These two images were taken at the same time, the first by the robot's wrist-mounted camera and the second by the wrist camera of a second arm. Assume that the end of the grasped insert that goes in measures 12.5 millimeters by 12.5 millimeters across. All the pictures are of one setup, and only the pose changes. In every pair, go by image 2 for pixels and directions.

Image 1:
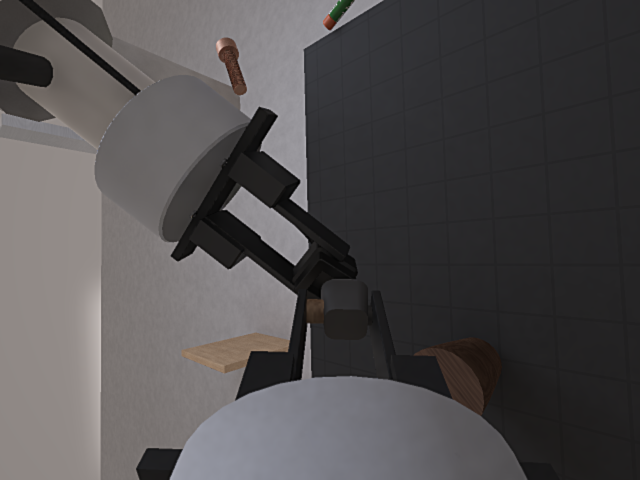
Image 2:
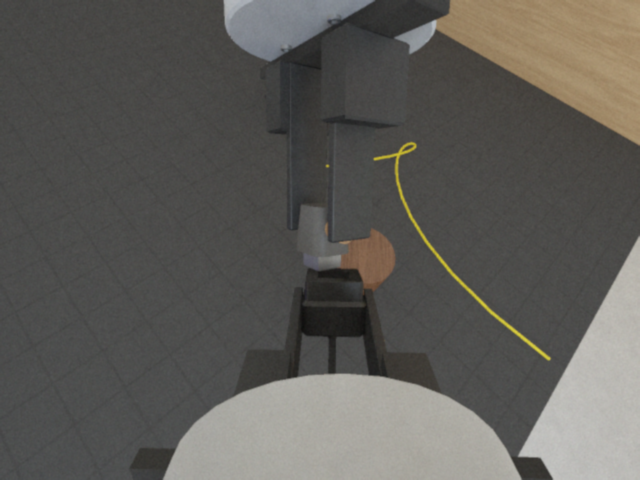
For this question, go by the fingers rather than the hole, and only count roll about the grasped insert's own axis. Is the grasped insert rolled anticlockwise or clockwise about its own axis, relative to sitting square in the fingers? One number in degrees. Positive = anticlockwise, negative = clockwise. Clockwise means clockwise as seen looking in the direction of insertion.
0.0
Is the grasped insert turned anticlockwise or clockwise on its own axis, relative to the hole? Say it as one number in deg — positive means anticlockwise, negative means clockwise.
35.3
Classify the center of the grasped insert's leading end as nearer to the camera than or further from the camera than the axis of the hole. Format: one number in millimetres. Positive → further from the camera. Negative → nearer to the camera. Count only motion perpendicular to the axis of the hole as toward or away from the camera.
7.5
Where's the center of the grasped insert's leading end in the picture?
[321, 266]
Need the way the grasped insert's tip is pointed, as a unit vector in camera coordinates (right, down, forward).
[-0.01, 0.98, 0.20]

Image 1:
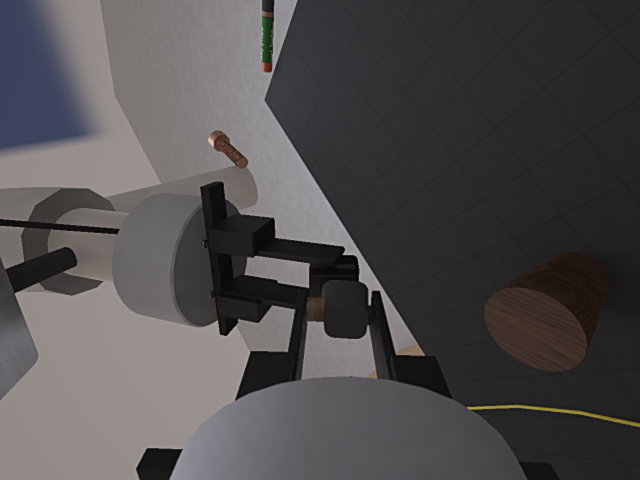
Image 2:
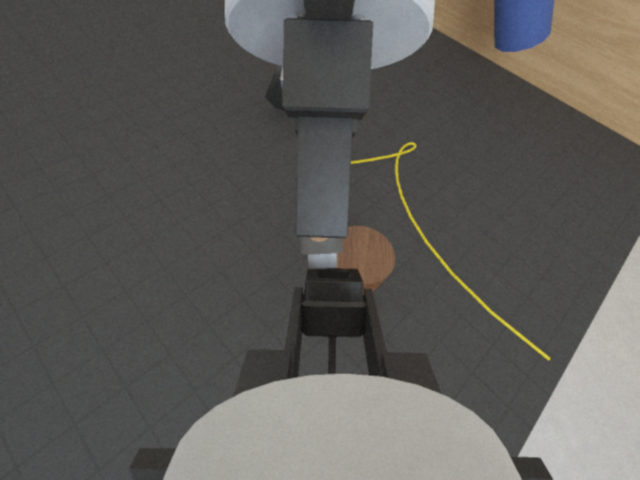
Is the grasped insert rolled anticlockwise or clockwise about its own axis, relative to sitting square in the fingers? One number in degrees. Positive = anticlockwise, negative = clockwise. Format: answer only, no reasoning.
-2.2
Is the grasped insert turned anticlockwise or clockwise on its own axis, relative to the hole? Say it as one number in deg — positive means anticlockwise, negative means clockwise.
-2.2
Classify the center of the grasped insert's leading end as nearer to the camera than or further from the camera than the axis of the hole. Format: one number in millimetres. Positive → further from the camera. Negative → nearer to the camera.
5.1
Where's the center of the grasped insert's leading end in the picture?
[323, 265]
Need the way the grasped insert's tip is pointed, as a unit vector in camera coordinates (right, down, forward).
[0.06, 0.99, 0.16]

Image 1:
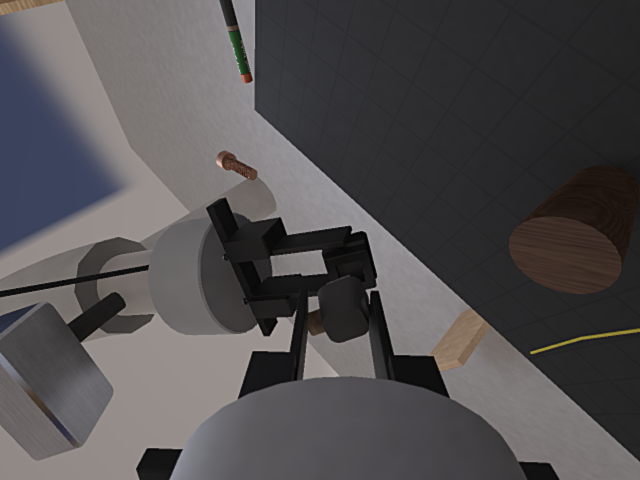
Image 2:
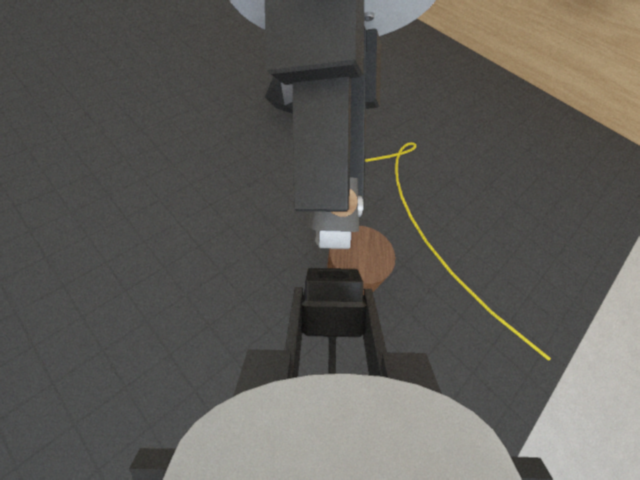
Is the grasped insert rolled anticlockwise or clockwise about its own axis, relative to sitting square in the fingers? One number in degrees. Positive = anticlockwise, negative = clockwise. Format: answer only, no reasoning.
25.5
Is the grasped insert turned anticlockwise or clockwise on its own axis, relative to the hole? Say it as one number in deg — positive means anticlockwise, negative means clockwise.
9.0
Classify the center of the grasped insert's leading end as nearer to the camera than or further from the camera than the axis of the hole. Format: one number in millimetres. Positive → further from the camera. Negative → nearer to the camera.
-4.8
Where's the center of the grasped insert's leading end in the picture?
[331, 245]
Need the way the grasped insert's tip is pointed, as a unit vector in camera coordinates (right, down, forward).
[-0.05, 0.99, 0.15]
